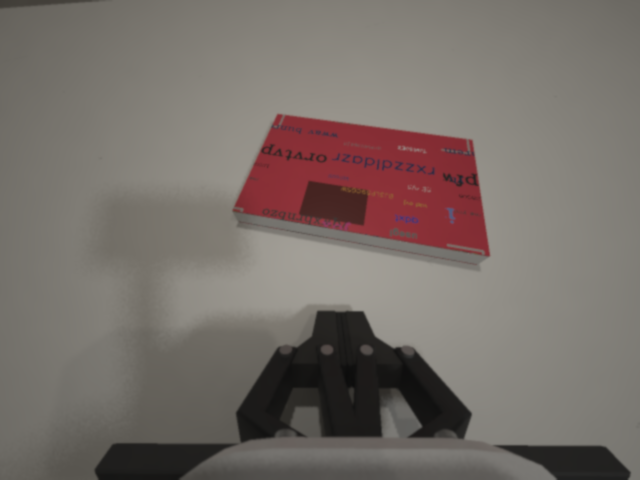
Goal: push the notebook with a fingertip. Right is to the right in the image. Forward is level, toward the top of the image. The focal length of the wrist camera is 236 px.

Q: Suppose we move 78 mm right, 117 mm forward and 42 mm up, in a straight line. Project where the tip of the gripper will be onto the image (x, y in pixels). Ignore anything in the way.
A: [474, 92]

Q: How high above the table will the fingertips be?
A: 47 mm

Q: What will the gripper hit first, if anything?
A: Nothing

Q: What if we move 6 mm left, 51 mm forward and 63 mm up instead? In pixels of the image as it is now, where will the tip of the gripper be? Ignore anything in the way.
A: [331, 141]

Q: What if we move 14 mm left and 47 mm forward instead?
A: [313, 236]

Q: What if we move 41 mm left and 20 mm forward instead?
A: [261, 281]

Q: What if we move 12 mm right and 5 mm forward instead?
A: [364, 311]
